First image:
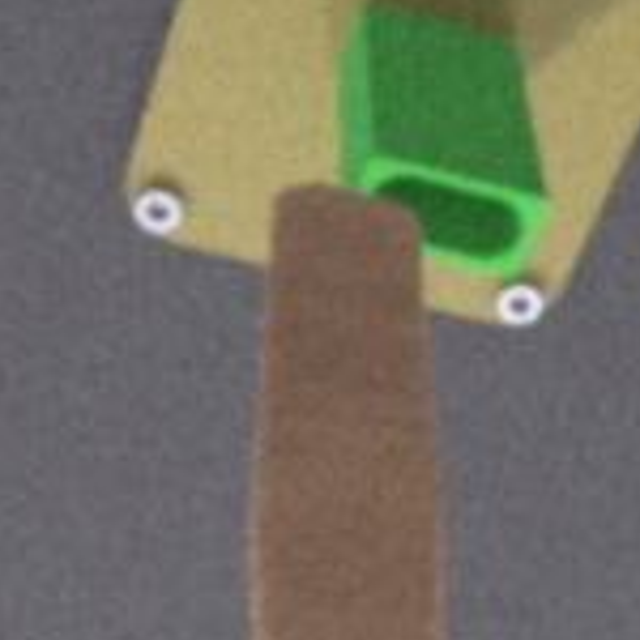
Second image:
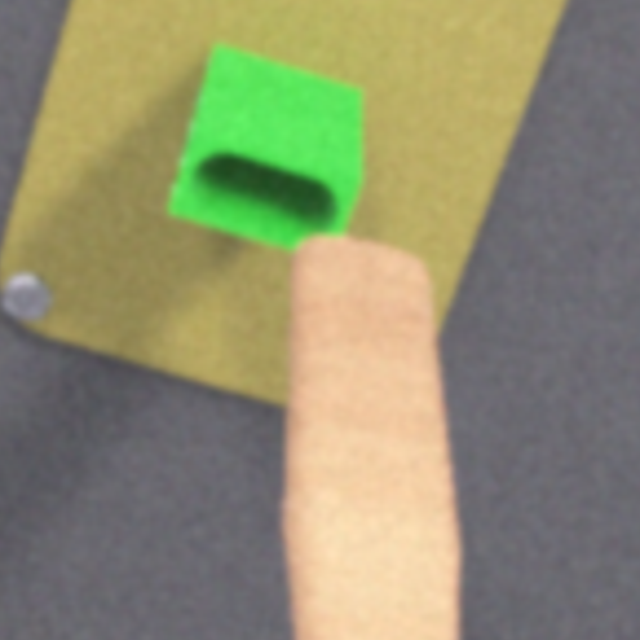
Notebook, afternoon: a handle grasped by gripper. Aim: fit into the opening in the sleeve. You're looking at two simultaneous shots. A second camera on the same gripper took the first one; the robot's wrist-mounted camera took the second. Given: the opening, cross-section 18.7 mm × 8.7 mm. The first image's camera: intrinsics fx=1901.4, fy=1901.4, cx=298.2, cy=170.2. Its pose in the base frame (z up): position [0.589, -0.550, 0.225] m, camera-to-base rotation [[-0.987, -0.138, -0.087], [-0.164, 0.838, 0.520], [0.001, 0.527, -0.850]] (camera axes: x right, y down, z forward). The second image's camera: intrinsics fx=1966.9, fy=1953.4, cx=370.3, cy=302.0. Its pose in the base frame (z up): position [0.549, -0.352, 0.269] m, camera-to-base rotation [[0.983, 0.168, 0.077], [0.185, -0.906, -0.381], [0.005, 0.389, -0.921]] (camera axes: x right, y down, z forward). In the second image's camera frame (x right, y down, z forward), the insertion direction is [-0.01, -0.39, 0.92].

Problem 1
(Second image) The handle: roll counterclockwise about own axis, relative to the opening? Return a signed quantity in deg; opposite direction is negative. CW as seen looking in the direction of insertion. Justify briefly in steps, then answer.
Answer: Across its leading end, its midline runs from (320, 247) to (398, 263)
Matched to the opening, that would run from (321, 244) to (398, 266)
So it's rolled about 4° counterclockwise
Answer: +4

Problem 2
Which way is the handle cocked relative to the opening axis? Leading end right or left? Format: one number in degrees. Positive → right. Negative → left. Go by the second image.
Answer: -1

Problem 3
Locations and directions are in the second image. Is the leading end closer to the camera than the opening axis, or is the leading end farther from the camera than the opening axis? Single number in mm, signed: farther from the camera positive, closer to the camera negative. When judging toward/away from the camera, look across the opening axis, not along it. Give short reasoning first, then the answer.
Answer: The second image: leading end at (359, 255), opening at (264, 196)
The first image: leading end at (345, 203), opening at (445, 217)
Let g be the gap along the axis, d the offset away from the second image's camera, and s the offset to the right in the second image
s ≈ 12.0 mm
In the second image it looks 5.5 mm out along the axis: 0.34 g + 0.94 d - 0.07 s = 5.5
In the first image it looks -2.9 mm out along the axis: 0.55 g - 0.82 d - 0.16 s = -2.9
Solving: g = 5.4 mm, d = 4.8 mm
Answer: +4.8

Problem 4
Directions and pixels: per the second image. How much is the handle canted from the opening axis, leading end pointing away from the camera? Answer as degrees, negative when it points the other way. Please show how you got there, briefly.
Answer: If it were straight, the handle would be seen about 22° from end-on
It's seen about 26° from end-on
Its rear end leans 26 - 22 = 4° farther from the camera, so its leading end points closer to the camera
Answer: -4
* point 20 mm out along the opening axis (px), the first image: (458, 320)
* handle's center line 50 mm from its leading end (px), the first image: (346, 470)
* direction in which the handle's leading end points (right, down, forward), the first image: [0.02, -0.45, 0.89]
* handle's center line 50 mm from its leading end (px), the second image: (369, 479)
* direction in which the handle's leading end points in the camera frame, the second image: [-0.02, -0.47, 0.88]
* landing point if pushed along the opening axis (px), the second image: (359, 239)
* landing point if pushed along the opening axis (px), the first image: (344, 177)

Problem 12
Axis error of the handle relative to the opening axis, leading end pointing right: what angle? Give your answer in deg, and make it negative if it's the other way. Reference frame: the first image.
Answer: +1

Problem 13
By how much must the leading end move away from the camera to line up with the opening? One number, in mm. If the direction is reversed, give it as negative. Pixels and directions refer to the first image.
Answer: +6.5

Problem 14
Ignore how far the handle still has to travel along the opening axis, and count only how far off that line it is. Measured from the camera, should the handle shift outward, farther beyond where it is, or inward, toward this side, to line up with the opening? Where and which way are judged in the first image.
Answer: Outward
